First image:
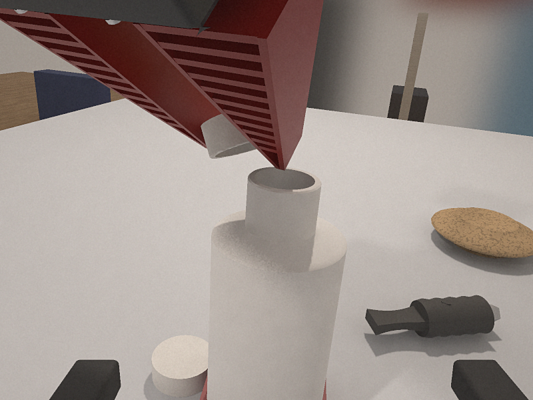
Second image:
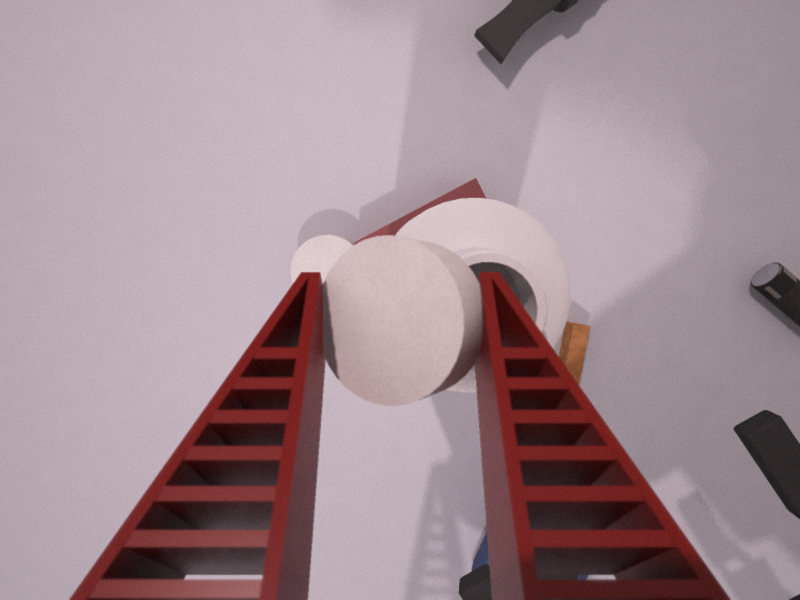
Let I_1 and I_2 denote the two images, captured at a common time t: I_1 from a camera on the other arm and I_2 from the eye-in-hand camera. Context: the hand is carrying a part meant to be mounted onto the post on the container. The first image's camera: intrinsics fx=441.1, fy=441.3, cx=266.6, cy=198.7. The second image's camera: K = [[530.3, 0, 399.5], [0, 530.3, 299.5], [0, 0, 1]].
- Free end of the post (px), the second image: (487, 312)
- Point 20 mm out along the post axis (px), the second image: (504, 329)
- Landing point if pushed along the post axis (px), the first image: (249, 167)
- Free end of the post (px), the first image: (284, 178)
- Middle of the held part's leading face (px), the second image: (414, 317)
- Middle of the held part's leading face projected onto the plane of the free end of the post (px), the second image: (413, 311)

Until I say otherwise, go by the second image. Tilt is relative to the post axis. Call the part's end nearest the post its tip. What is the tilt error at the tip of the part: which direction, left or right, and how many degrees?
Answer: Right, 29°

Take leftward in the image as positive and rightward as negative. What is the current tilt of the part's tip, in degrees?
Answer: -29°

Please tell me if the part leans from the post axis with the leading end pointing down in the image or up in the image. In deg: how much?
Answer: Down, 6 deg

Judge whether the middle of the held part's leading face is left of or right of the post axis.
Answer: Left
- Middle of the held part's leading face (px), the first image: (250, 146)

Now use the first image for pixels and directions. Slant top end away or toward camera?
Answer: toward

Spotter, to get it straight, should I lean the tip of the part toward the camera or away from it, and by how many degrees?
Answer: Away from the camera, 22°
